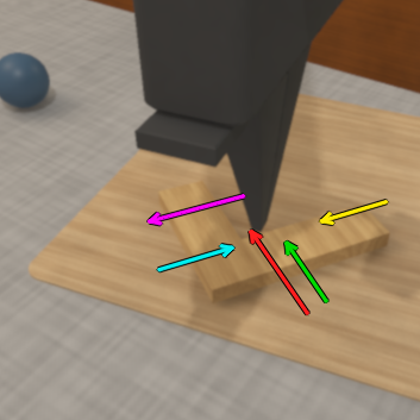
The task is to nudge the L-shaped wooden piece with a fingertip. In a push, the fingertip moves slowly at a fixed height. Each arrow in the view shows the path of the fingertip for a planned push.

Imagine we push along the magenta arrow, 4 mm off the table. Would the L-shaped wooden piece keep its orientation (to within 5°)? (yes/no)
no
